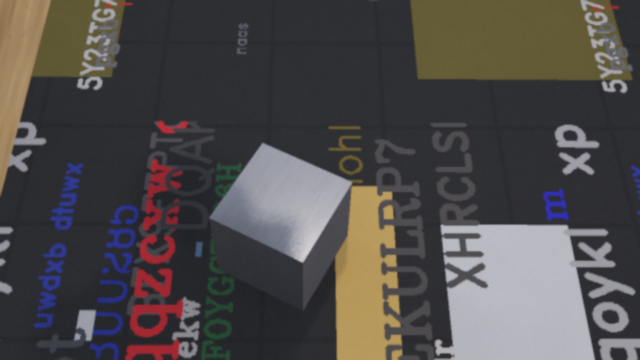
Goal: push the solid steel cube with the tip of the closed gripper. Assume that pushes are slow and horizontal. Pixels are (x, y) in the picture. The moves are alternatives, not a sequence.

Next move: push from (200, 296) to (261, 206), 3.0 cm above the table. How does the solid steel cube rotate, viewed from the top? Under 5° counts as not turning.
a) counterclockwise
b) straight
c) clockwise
c

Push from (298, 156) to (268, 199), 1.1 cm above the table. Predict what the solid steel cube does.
It slides, and turns counterclockwise by about 25° (seen from above).
